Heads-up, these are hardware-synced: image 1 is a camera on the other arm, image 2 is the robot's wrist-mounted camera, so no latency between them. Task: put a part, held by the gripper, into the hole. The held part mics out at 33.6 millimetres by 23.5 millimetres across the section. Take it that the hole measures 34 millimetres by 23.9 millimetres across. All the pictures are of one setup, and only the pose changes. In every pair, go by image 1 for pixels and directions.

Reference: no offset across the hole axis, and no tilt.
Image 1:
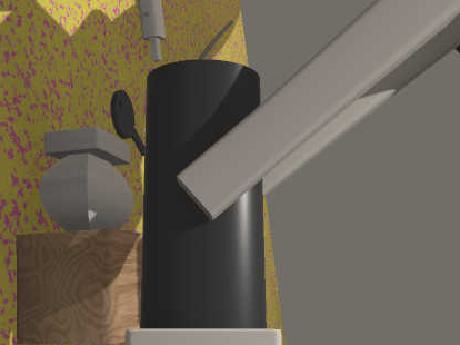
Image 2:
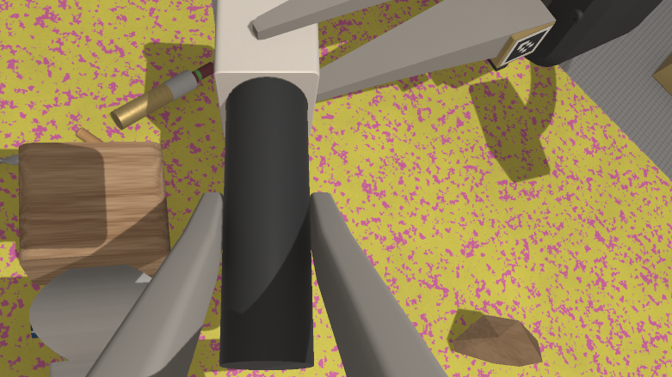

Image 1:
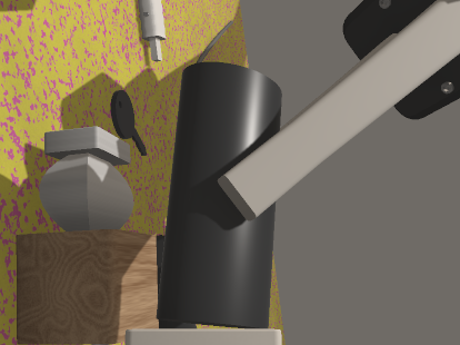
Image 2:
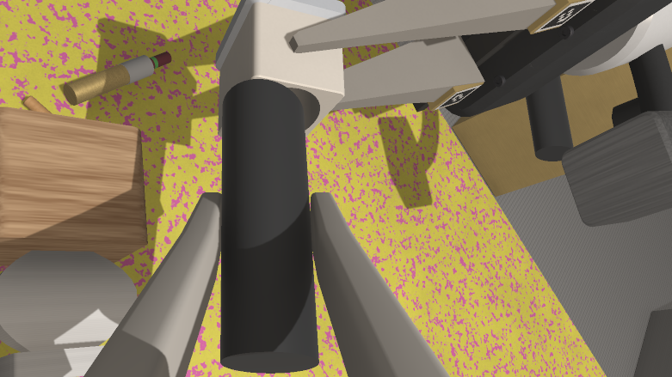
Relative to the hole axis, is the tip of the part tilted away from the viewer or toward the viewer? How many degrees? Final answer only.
0°
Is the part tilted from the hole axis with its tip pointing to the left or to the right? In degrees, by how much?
left, 5°
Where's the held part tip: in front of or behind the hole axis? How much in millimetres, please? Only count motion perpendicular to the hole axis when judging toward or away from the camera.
behind, 5 mm
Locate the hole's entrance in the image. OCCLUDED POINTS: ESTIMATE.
x=203, y=329
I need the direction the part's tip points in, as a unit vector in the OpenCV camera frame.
[-0.09, 0.97, -0.22]

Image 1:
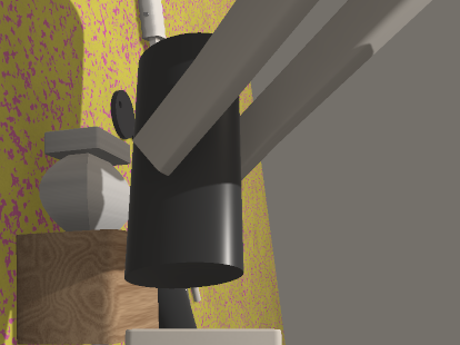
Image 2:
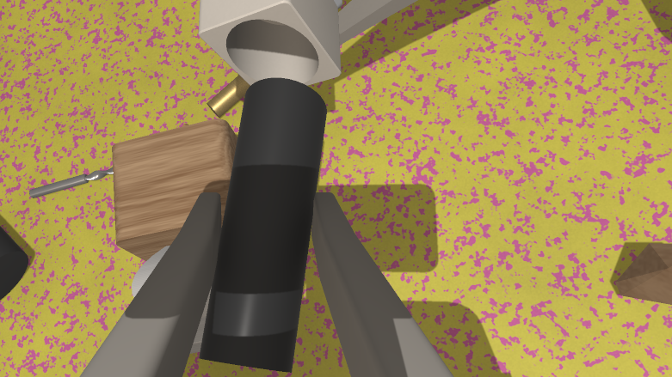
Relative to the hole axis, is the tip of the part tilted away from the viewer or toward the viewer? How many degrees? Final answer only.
toward, 10°
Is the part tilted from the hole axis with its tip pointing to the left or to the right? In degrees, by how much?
0°
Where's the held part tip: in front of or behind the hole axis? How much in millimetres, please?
in front, 1 mm
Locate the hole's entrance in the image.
x=203, y=329
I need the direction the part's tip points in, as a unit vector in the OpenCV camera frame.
[-0.01, 0.93, -0.37]

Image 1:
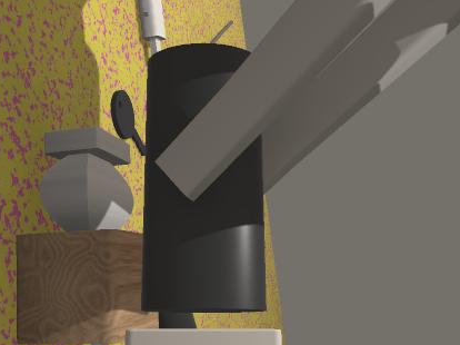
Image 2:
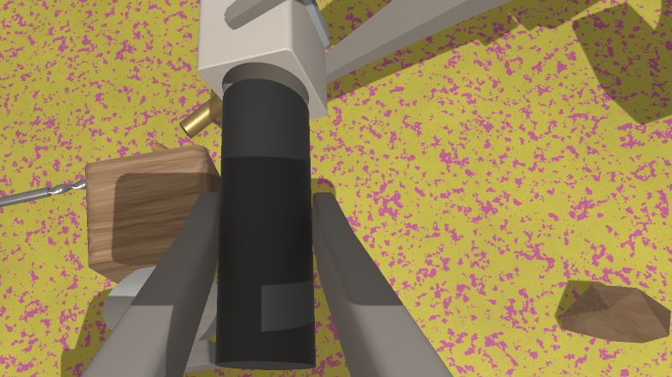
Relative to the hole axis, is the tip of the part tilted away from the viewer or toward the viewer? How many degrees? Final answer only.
0°
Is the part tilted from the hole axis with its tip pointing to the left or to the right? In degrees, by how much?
0°
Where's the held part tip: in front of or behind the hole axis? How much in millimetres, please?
0 mm
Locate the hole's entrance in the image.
x=203, y=329
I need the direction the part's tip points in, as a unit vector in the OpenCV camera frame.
[0.00, 0.98, -0.21]
